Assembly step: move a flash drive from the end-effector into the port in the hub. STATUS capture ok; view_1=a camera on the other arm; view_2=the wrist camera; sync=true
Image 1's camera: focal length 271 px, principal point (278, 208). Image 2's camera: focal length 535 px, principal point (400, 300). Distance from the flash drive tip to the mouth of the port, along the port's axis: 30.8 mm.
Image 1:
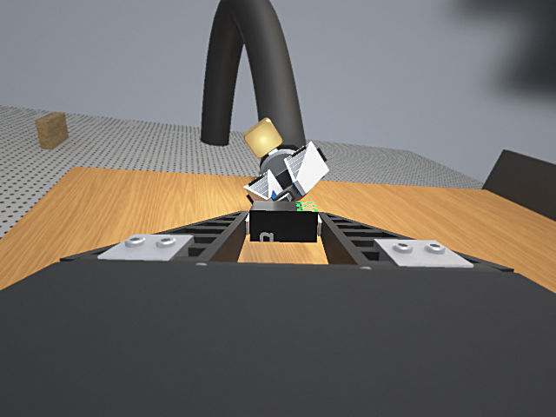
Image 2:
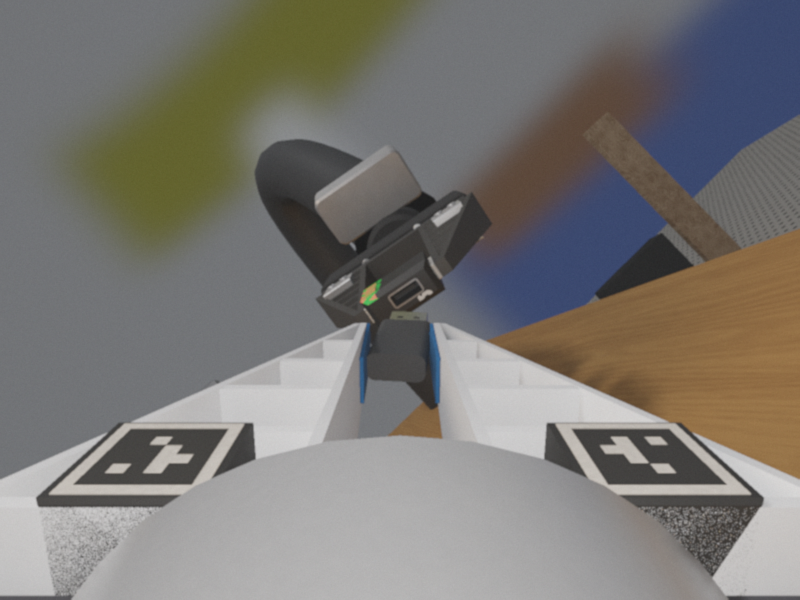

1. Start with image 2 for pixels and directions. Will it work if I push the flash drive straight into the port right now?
No. Swing the flash drive's tail end 7° to the right and 4° toward the top of the picture, pivoting on its tip. Turn it 34° anticlockwise, as seen from its tail end. Shift the flash drive 1.0 mm to the left and 1.3 mm toward the top of the picture. Then guide it straight in.
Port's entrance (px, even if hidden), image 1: (280, 212)
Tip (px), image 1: (280, 203)
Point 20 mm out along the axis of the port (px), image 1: (280, 204)
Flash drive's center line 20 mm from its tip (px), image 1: (285, 197)
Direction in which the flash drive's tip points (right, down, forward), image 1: [-0.17, 0.23, -0.96]
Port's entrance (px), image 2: (406, 293)
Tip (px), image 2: (410, 317)
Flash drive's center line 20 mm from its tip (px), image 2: (403, 340)
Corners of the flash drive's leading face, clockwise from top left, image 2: (392, 311), (428, 312), (428, 324), (392, 323)
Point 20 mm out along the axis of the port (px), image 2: (406, 306)
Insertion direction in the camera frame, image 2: [0.00, -0.24, 0.97]
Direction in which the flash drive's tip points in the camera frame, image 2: [0.12, -0.31, 0.94]
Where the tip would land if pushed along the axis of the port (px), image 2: (408, 296)
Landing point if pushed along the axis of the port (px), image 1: (279, 215)
